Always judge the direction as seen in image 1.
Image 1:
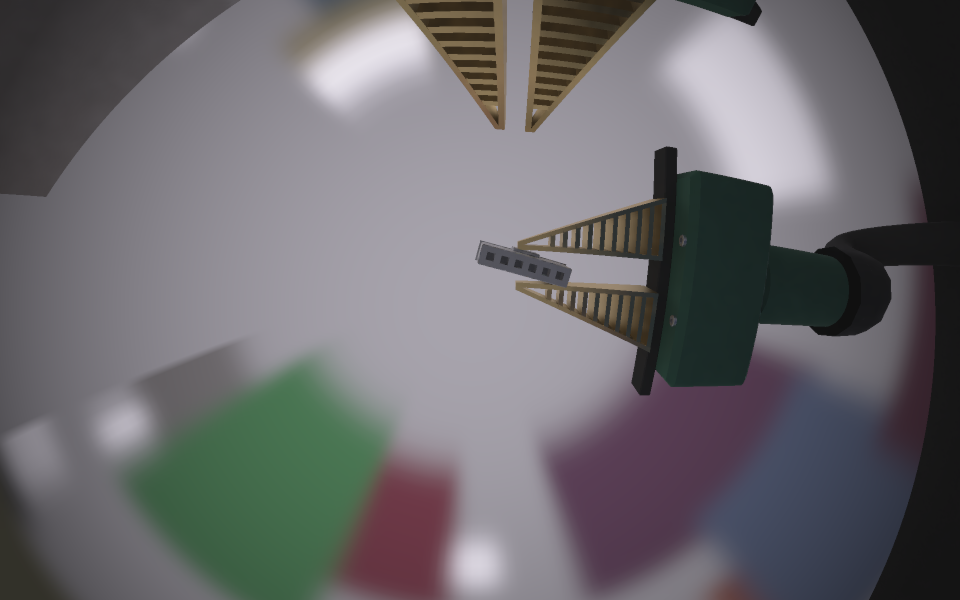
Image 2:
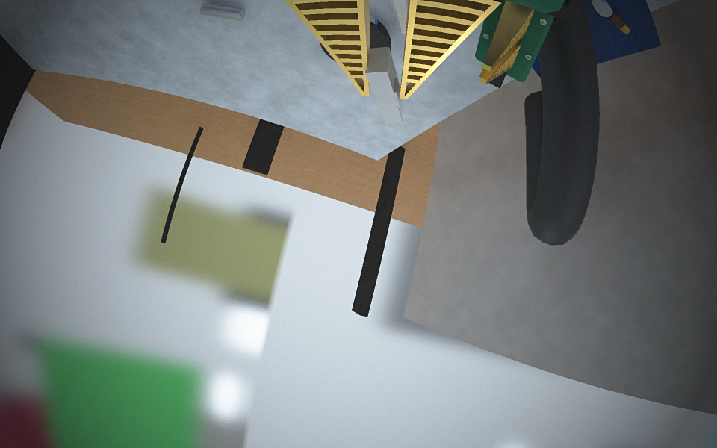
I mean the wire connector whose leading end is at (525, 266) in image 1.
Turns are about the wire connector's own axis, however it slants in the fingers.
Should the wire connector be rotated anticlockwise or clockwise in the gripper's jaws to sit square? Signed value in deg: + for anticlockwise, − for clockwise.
13
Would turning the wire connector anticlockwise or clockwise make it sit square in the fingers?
Anticlockwise
